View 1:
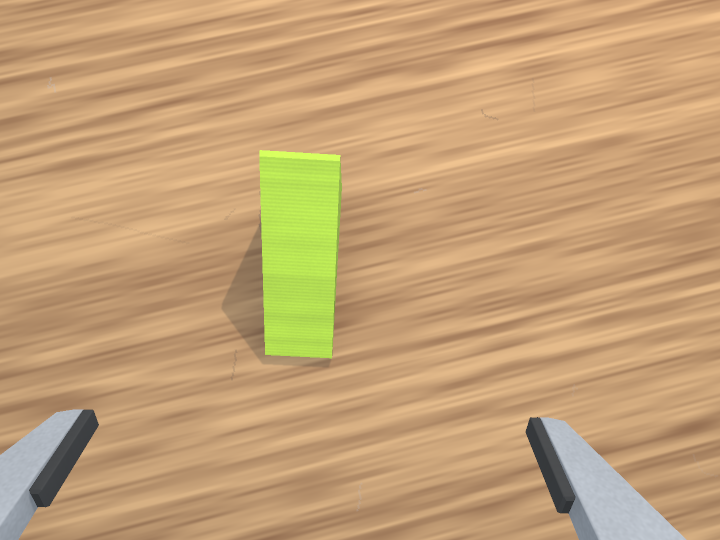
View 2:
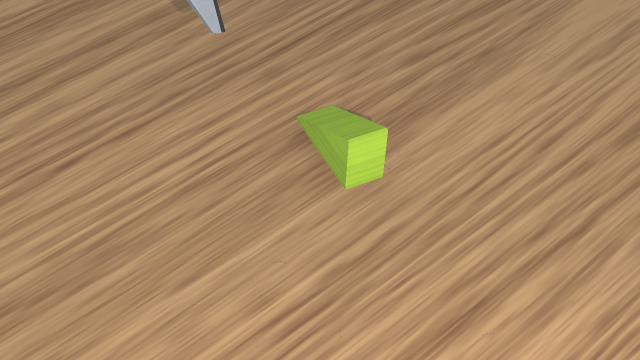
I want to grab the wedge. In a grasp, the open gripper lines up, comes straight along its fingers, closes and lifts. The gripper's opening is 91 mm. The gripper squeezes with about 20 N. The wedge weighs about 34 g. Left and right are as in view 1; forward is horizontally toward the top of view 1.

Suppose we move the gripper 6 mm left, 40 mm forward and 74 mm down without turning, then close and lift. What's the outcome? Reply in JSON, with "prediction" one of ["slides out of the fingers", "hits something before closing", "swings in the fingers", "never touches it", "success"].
{"prediction": "success"}

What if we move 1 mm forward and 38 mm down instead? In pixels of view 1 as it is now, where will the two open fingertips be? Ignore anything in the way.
(168, 383) and (477, 389)

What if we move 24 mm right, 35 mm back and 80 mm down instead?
(272, 459) and (509, 463)
